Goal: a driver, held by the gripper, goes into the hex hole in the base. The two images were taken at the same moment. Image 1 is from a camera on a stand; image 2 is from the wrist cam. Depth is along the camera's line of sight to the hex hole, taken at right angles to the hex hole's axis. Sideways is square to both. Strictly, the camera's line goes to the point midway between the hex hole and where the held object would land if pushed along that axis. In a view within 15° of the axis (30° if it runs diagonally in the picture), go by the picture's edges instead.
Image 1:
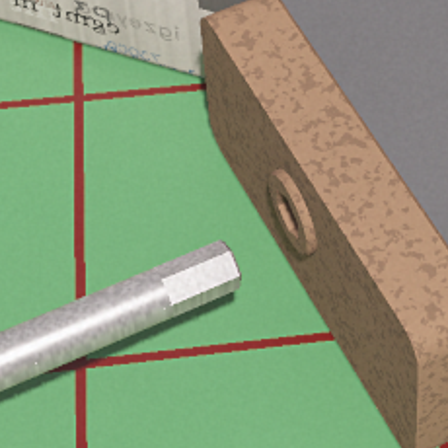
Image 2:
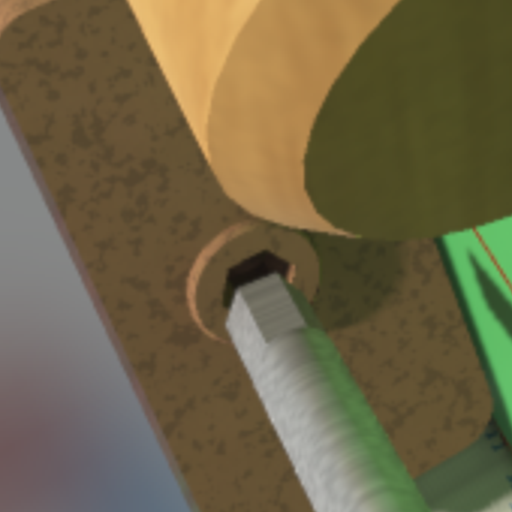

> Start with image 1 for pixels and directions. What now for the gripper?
Turn the driver 7° counterclockwise, as seen from its tail end. Move the driver 3.0 mm up in the image and 3.0 mm farther from the camera. Then slide it straight in.
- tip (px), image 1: (232, 262)
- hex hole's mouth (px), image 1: (287, 214)
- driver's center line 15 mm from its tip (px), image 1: (126, 307)
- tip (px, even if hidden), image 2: (263, 306)
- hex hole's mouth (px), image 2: (258, 285)
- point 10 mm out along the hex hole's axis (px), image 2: (288, 337)
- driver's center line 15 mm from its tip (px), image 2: (312, 397)
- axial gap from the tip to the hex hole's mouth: 10.1 mm
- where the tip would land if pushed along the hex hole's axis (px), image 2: (234, 254)
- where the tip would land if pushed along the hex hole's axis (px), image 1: (301, 232)
